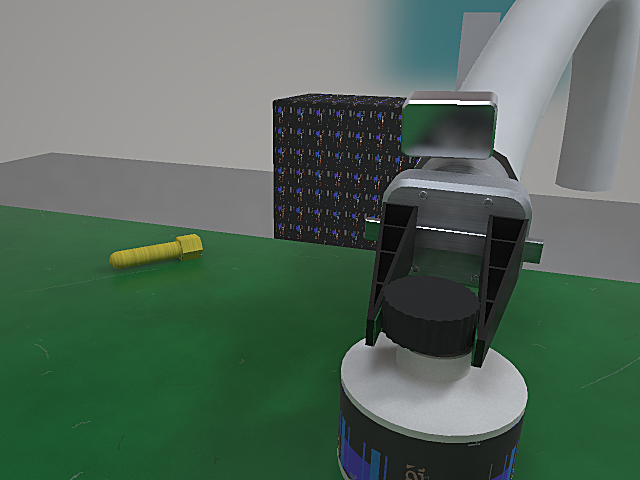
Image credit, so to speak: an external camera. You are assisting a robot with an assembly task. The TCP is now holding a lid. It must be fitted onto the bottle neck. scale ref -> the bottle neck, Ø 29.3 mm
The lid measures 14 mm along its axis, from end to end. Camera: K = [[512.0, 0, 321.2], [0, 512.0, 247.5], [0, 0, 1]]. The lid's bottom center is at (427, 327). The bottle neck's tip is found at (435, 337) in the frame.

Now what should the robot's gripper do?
Swing the lid's top 2.6° away from the camera, pivoting on its bottom. Shift the lid 3.6 mm right and 2.1 mm away from the camera. Then slide it straight on.

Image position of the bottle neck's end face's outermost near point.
(433, 356)

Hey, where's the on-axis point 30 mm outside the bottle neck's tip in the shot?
(443, 267)

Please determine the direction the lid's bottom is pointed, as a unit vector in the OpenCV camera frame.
[-0.02, 0.92, 0.39]

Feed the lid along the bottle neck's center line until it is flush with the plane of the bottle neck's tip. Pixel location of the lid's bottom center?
(425, 339)

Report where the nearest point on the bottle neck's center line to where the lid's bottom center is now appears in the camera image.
(436, 326)
